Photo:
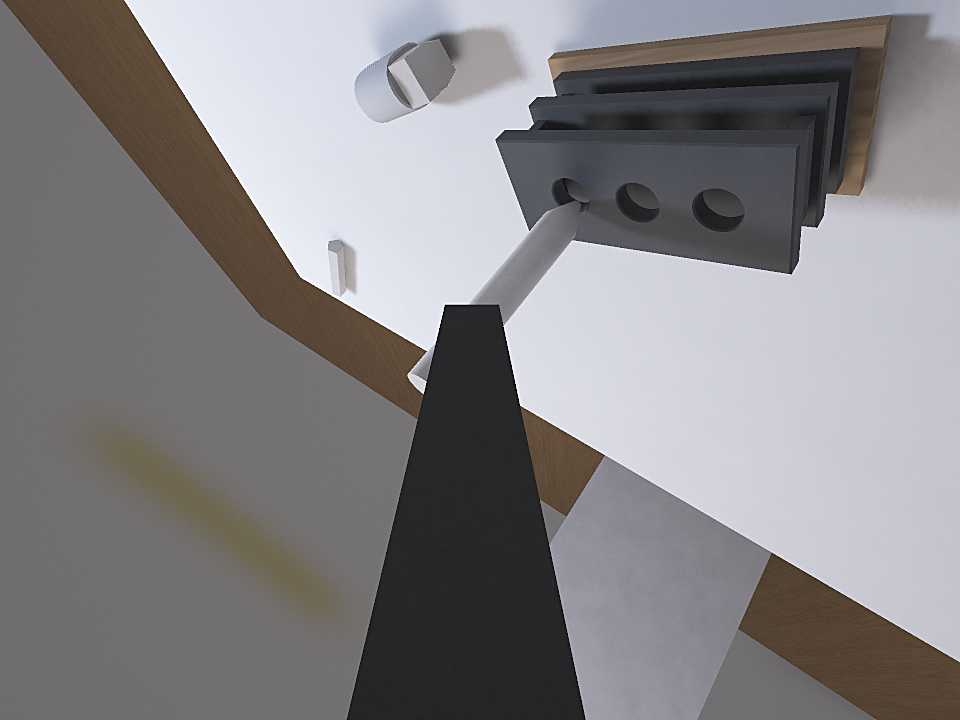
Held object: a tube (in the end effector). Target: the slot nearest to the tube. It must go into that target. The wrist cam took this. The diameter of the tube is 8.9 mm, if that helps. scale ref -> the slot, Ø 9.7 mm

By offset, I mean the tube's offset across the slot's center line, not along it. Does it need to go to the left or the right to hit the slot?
left
